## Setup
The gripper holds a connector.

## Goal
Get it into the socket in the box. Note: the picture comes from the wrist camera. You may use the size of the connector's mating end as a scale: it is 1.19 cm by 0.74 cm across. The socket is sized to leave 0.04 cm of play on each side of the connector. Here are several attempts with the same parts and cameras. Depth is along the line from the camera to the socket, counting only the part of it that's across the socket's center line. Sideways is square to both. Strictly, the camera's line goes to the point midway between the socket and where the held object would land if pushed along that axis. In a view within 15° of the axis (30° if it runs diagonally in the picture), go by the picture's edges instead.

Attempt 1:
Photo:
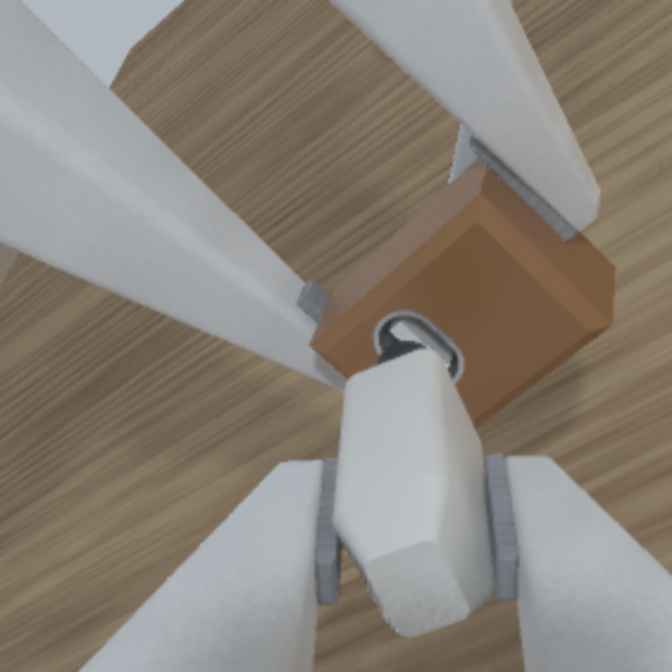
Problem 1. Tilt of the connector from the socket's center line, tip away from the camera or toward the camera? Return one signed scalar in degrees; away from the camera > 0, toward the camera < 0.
+8
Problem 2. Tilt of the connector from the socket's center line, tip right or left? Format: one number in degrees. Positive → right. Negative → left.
-8

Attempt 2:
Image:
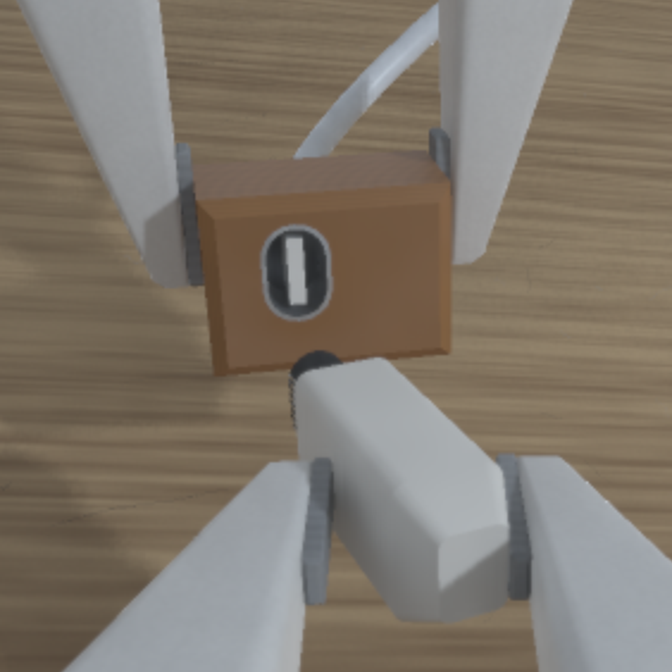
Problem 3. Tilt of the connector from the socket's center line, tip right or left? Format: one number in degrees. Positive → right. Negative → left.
-13

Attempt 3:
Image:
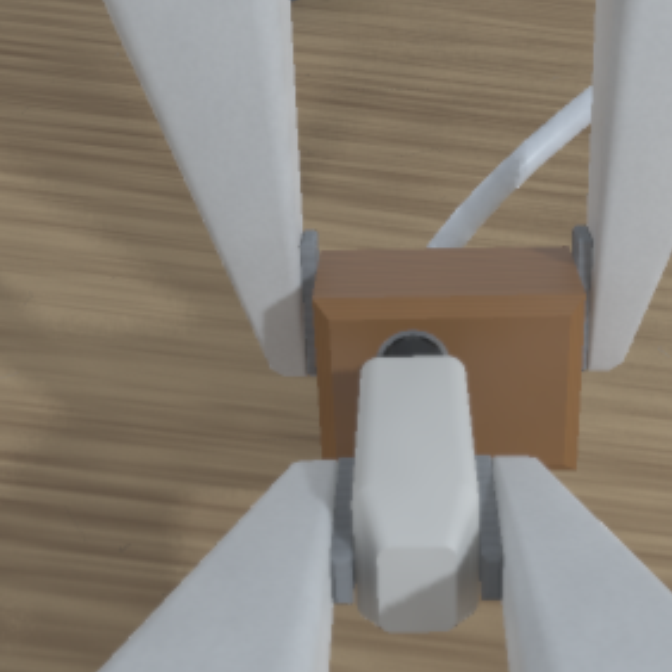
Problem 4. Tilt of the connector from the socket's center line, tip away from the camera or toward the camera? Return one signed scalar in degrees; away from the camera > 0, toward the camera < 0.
0
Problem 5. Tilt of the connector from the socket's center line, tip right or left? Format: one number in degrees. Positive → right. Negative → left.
0

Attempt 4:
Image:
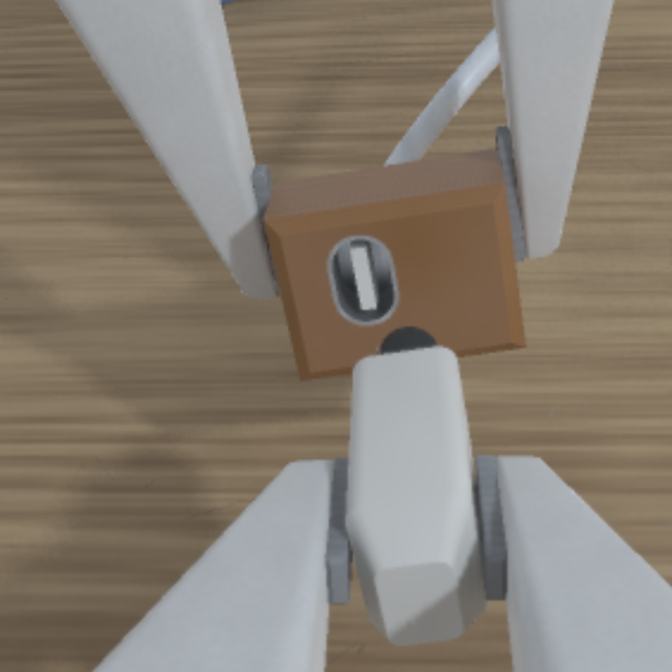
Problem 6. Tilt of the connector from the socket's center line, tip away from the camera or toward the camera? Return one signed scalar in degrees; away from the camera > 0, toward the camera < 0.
-5
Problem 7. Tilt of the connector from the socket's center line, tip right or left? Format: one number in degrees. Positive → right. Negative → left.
-1

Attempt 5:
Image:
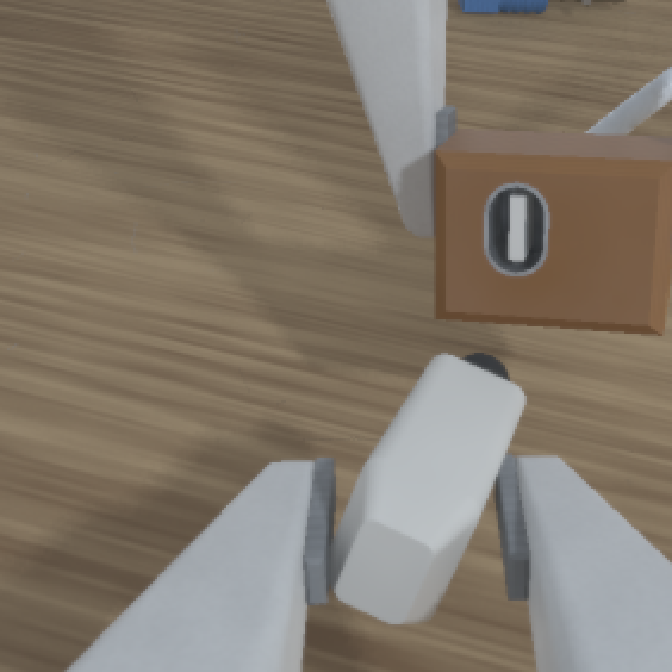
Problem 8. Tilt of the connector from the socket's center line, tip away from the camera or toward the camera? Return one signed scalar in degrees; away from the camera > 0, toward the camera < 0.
0
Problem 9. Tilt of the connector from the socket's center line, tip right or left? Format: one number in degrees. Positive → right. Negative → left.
0

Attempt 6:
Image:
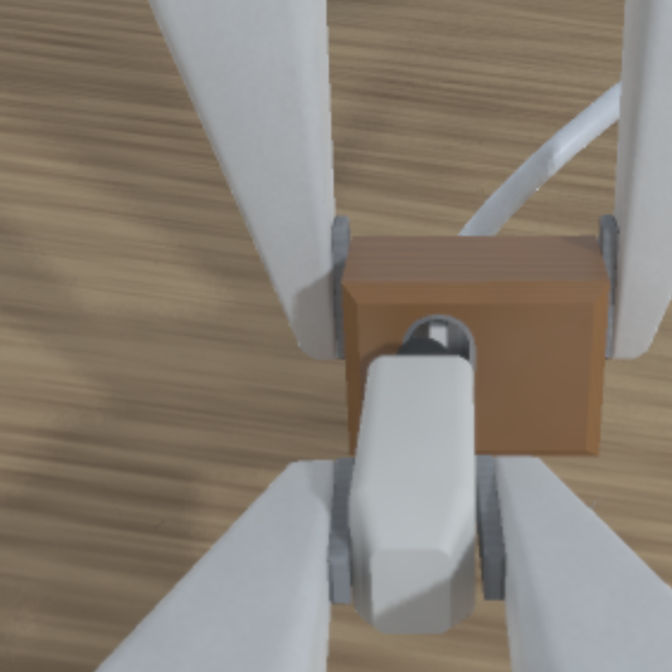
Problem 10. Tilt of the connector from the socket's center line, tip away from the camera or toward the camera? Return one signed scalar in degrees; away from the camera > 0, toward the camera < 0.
-1
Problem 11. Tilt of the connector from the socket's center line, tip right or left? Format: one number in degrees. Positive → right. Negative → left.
0

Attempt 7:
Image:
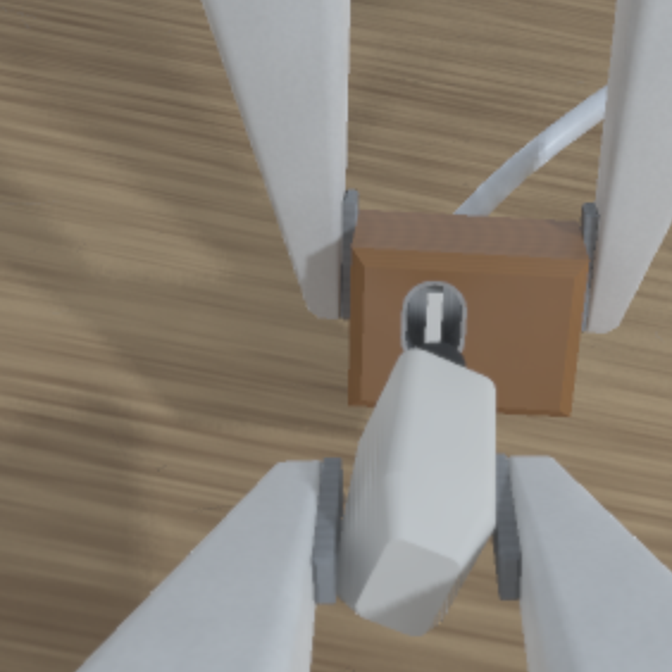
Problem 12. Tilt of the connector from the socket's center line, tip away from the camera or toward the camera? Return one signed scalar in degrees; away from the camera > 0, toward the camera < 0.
0
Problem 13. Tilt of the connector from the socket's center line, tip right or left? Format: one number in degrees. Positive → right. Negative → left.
+2
